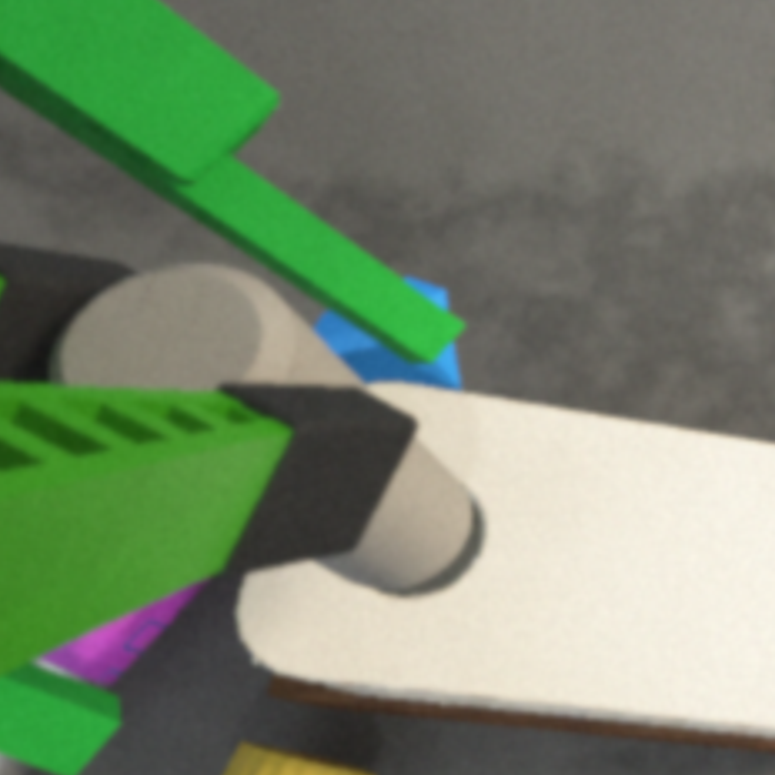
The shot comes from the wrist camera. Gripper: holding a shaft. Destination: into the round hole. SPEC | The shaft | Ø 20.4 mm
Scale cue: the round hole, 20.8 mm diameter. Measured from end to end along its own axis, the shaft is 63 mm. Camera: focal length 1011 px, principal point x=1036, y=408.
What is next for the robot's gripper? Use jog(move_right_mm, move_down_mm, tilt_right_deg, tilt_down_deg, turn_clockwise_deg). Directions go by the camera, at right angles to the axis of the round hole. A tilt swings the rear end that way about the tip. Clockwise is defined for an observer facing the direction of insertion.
jog(-3.9, -3.0, 4, 2, 0)
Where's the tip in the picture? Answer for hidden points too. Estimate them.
x=402, y=527
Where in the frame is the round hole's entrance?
x=413, y=535
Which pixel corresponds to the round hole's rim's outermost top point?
x=426, y=476
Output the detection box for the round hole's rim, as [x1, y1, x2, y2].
[342, 476, 481, 596]
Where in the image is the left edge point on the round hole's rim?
x=343, y=531
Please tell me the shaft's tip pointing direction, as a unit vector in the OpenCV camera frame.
[-0.20, 0.39, 0.90]
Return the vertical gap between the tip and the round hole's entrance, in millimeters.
19.0
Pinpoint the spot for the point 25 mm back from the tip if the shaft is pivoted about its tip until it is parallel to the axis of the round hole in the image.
x=345, y=481
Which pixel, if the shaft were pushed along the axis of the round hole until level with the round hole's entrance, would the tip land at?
x=435, y=553
